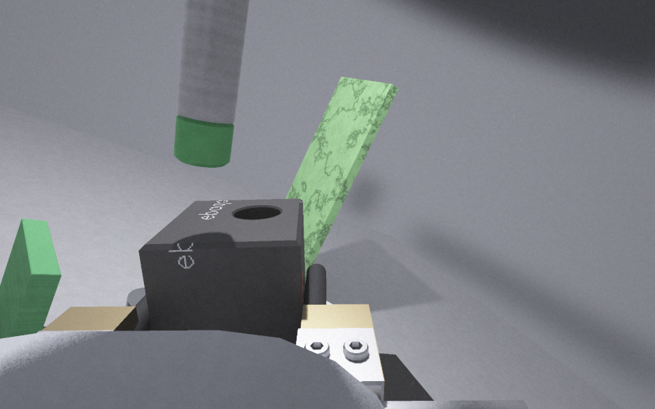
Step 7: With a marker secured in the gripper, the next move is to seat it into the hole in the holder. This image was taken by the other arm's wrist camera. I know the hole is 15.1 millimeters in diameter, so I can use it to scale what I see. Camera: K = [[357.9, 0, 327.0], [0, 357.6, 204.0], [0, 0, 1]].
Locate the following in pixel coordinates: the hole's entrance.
[257, 211]
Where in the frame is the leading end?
[202, 160]
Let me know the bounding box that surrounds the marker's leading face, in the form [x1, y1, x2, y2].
[177, 154, 225, 167]
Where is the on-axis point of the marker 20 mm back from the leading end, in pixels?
[209, 85]
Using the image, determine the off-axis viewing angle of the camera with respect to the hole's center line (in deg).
73
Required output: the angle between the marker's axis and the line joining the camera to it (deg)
76
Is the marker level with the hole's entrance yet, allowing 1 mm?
No
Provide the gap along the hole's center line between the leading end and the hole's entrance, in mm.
18.7
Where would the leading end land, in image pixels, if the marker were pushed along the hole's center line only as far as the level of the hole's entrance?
[208, 225]
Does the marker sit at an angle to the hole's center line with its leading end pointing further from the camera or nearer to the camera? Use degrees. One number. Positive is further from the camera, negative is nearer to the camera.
6
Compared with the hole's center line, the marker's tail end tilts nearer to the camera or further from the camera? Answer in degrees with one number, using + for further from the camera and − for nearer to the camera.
-6
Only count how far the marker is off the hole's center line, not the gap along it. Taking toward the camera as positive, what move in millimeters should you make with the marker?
-10.0 mm
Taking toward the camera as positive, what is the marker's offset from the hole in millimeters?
10.0 mm
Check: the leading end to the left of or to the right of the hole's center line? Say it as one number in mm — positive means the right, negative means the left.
-14.5
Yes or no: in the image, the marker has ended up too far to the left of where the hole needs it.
Yes
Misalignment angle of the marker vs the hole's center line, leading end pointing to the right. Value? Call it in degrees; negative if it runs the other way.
-11
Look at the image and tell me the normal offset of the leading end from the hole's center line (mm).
17.6
